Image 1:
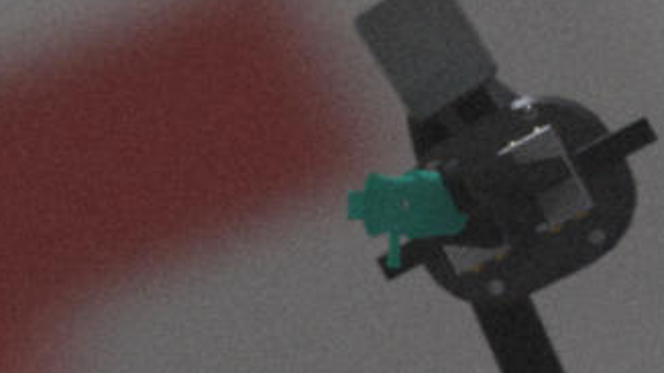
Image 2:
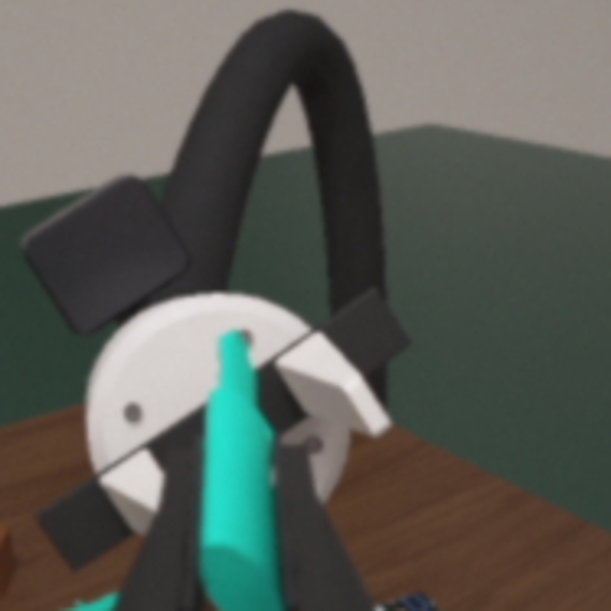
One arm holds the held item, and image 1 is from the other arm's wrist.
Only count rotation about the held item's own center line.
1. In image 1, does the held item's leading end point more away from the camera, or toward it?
Toward
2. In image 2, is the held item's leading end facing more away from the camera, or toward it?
Away
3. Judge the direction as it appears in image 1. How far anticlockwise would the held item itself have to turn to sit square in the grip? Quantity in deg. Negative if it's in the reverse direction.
29
